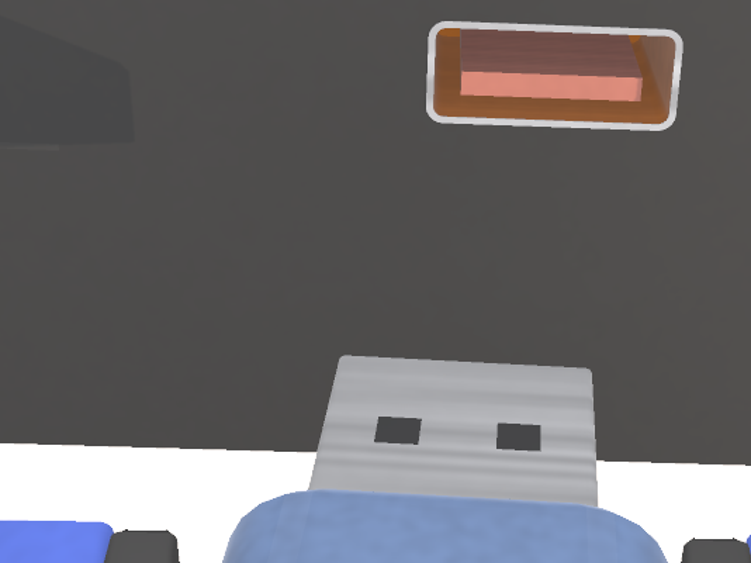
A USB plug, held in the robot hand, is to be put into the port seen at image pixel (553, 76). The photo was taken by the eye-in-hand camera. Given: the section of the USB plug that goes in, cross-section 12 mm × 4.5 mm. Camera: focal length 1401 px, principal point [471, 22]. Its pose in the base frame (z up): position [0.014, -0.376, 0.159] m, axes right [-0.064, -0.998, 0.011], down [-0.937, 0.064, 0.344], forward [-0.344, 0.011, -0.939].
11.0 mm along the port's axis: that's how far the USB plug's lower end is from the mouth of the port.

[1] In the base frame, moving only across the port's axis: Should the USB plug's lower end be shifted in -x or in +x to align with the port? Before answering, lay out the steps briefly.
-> Move right ≈ 5.7 mm, along [0.02, -1.00, 0.00]
Move away from the camera ≈ -11.8 mm, along [-1.00, -0.02, 0.00]
x: 5.7 × 0.02 + -11.8 × -1.0 = 11.9 mm
=> +x
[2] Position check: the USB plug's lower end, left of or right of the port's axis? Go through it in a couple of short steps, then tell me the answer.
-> Tip at [464, 398], port at [553, 76]
Gap along the axis ≈ 11.0 mm
Pushed straight in, it lands at [462, 280]
Its miss has a component of 106.2 px left
Scale that way ≈ 18.57 px/mm
Offset = 106.2 / 18.57 = 5.7 mm
=> left
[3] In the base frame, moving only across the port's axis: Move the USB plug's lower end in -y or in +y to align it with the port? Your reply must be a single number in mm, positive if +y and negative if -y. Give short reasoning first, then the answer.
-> Move right ≈ 5.7 mm, along [0.02, -1.00, 0.00]
Move away from the camera ≈ -11.8 mm, along [-1.00, -0.02, 0.00]
y: 5.7 × -1.0 + -11.8 × -0.02 = -5.5 mm
=> -5.5
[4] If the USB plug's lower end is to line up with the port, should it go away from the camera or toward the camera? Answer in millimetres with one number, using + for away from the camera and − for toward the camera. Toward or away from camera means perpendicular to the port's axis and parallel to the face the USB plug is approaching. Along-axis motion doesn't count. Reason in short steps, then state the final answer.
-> Tip at [464, 398], port at [553, 76]
Gap along the axis ≈ 11.0 mm
Pushed straight in, it lands at [462, 280]
Its miss has a component of 196.5 px away from the camera
Scale that way ≈ 16.71 px/mm
Offset = 196.5 / 16.71 = 11.8 mm
=> -11.8
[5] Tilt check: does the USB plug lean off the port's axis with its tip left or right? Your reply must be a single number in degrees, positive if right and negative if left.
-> +4
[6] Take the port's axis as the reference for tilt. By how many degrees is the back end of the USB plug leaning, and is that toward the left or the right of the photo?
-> 4°, toward the left.
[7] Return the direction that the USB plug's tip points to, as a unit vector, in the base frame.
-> [0.00, -0.06, -1.00]
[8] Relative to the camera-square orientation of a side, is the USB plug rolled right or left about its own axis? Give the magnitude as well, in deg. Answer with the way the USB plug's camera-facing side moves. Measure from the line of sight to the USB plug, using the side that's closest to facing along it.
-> 3 degrees left
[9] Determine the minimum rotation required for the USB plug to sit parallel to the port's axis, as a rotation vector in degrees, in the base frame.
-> [4, 0, 0]
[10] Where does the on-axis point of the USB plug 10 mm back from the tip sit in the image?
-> [450, 544]
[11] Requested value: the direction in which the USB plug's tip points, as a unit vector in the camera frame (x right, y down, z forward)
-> [0.05, -0.35, 0.94]
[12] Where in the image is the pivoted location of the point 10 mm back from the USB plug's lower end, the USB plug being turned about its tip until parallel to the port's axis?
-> [465, 543]
